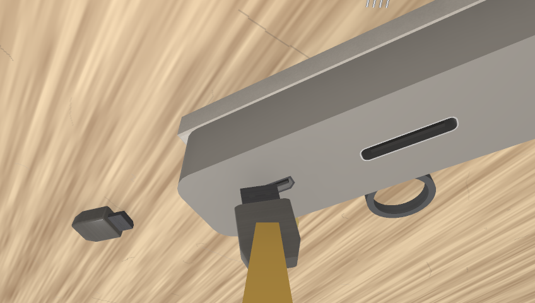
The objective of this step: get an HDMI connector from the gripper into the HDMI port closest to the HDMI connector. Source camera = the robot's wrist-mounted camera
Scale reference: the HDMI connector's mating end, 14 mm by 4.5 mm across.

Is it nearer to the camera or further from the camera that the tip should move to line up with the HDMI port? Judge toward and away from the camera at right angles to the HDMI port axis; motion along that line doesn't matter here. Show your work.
Tip at [258, 189], HDMI port at [275, 187]
Gap along the axis ≈ 3.7 mm
Pushed straight in, it lands at [258, 182]
Its miss has a component of 6.0 px nearer to the camera
Scale that way ≈ 1.74 px/mm
Offset = 6.0 / 1.74 = 3.4 mm
Answer: further
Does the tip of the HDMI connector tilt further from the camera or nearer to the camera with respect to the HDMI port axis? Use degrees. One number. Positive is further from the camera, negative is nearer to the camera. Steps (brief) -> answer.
If it were straight, the HDMI connector would be seen about 48° from end-on
It's seen about 53° from end-on
Its rear end leans 53 - 48 = 5° further from the camera, so its tip points nearer to the camera
Answer: -5
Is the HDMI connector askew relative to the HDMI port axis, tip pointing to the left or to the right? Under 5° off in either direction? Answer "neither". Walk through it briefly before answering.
Tip at [258, 189]
10 mm back along its center line: [262, 210]
If it were straight, that would be at [258, 209]
The difference has a component of 4.3 px to the right
At about 2.74 px/mm, that's 4.3 / 2.74 = 1.6 mm
Its rear end leans asin(1.6 / 10) = 9° that way, so its tip points to the left
Answer: left
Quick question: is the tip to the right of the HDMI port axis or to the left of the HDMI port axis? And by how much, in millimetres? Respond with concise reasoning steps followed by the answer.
Tip at [258, 189], HDMI port at [275, 187]
Gap along the axis ≈ 3.7 mm
Pushed straight in, it lands at [258, 182]
Its miss has a component of 17.2 px to the left
Scale that way ≈ 2.53 px/mm
Offset = 17.2 / 2.53 = 6.8 mm
Answer: left, 6.8 mm
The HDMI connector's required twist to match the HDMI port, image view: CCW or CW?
CCW
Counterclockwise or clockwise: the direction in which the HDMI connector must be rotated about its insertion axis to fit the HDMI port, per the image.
counterclockwise
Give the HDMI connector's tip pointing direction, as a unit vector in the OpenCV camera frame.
[-0.18, -0.72, 0.67]
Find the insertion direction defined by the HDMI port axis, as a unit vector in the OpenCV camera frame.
[-0.02, -0.67, 0.75]
